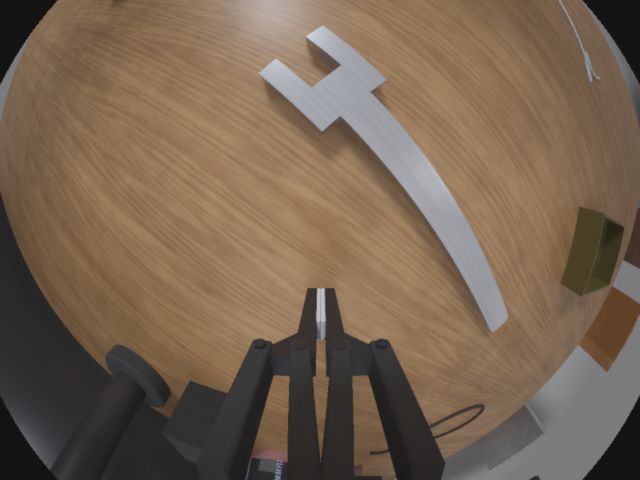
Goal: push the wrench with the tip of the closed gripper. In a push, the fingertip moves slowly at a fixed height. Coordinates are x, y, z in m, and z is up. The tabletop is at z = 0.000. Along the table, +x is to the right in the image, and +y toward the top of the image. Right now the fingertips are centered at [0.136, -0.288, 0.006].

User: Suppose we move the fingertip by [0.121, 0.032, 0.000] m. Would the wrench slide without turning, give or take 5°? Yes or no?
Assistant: No

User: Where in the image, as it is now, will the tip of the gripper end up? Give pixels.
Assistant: [503, 241]

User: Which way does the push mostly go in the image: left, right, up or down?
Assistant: right

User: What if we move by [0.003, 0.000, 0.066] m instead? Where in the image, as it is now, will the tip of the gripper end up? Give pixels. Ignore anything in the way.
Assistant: [330, 399]
